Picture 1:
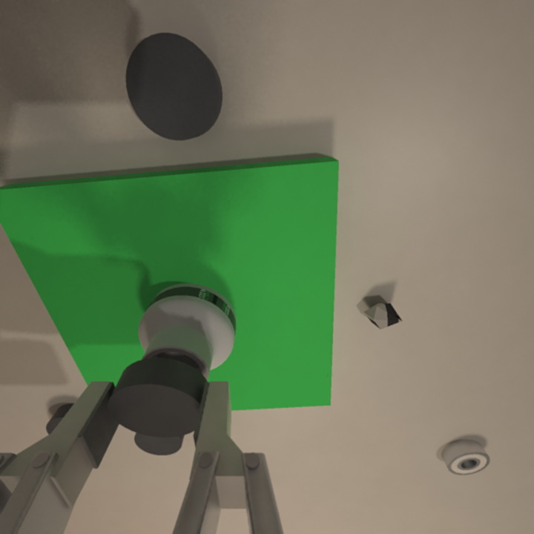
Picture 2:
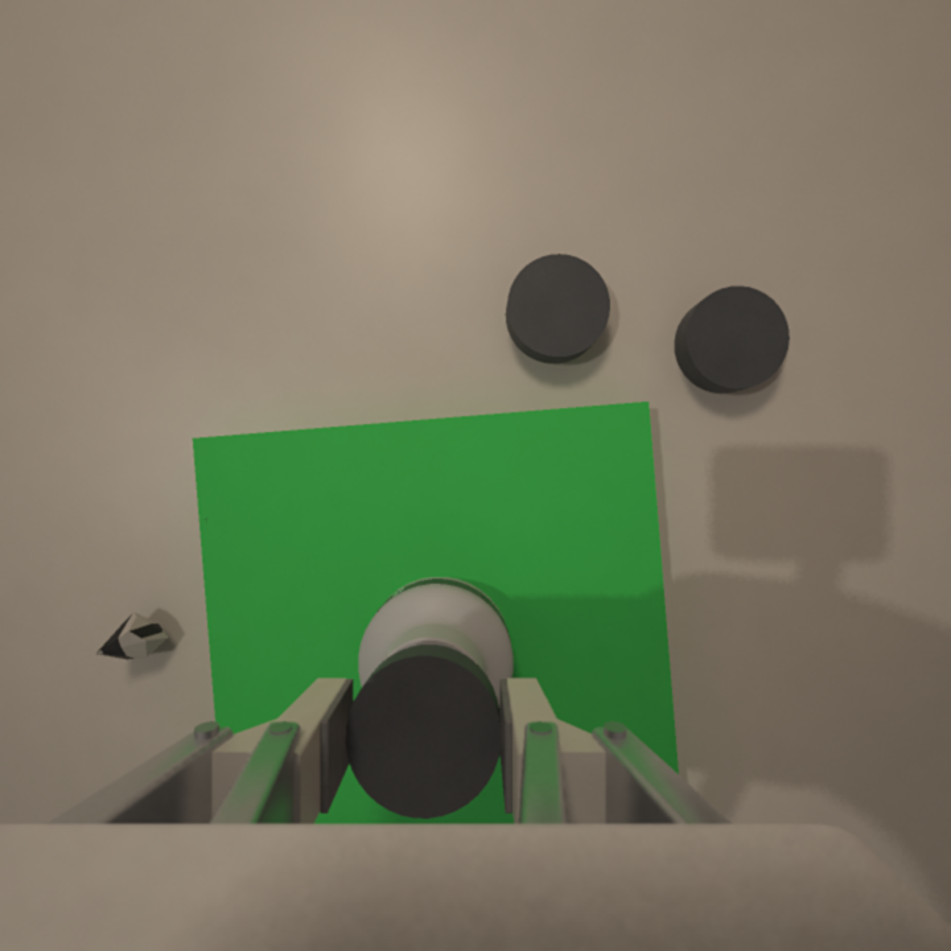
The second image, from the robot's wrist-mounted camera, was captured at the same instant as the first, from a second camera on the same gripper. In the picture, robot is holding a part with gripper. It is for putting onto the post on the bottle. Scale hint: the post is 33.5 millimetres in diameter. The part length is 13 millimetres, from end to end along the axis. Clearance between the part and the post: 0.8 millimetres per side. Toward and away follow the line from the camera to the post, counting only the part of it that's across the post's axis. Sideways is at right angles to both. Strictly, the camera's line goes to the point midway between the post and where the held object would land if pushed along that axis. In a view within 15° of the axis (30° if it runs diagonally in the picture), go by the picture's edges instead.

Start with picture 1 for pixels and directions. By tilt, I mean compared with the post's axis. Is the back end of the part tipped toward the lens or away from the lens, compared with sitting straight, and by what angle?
Away from the lens, 5°
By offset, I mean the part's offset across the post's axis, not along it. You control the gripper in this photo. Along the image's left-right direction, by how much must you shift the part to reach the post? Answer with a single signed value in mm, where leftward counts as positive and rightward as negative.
-1 mm
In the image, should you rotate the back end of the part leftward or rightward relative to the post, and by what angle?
Leftward, 2°
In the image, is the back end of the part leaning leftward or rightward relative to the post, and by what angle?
Rightward, 2°
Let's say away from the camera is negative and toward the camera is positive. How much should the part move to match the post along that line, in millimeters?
-2 mm
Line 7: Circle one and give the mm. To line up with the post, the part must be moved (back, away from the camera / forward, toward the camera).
Back, away from the camera, 2 mm
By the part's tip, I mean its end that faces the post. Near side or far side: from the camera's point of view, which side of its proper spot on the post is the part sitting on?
Near side
